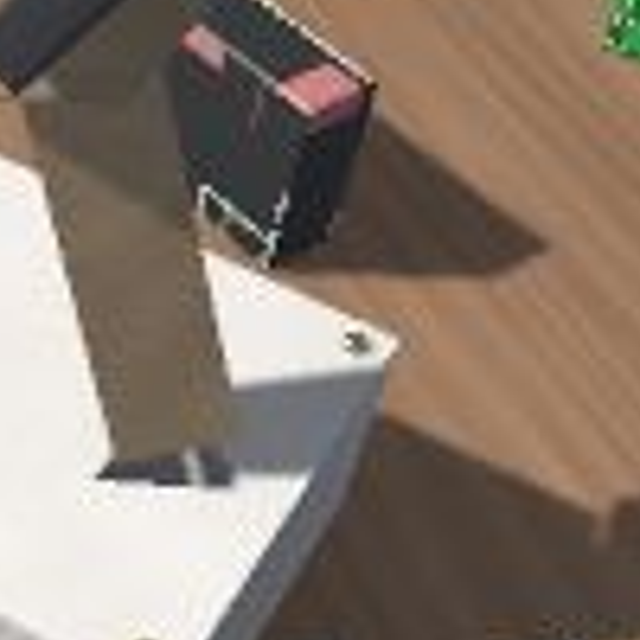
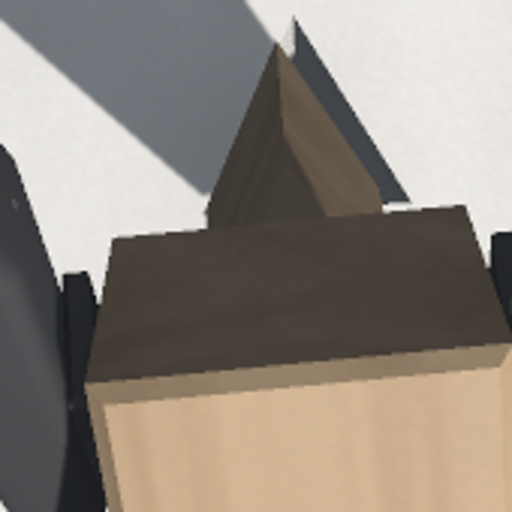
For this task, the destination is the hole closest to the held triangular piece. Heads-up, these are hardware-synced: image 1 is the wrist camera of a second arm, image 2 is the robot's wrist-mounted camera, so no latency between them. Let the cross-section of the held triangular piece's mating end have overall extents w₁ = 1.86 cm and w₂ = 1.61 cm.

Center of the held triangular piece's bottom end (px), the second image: (287, 145)
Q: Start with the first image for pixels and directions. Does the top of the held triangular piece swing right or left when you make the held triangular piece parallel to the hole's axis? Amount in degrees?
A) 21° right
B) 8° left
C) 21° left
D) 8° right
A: A
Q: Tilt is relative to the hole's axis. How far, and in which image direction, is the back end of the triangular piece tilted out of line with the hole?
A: 21° to the left
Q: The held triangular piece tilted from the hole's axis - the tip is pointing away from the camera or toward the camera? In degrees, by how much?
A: Toward, 6°
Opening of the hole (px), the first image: (169, 451)
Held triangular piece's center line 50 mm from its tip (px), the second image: (302, 321)
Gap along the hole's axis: 3.2 mm
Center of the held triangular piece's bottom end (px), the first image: (175, 429)
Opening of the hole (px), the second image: (302, 145)
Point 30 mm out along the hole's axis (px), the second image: (301, 105)
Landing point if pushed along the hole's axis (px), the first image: (172, 443)
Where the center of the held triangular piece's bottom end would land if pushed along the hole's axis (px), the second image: (288, 149)
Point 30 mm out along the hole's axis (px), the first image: (205, 307)
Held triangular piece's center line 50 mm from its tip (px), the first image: (105, 136)
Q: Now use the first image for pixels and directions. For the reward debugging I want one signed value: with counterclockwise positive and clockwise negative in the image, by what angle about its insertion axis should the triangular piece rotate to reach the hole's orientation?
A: -2°
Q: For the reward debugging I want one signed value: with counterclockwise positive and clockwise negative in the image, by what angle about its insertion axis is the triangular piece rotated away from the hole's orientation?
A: 2°
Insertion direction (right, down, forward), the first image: [-0.06, 0.72, 0.69]
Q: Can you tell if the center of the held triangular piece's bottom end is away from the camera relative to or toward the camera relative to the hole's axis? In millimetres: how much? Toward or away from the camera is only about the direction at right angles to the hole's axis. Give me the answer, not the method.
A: Away, 1.6 mm
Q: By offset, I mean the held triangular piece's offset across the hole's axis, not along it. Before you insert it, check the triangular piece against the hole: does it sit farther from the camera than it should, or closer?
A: Farther
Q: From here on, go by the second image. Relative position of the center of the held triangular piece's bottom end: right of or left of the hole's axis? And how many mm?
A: Left, 1.6 mm
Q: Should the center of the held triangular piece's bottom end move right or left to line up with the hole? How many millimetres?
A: Right, 1.6 mm
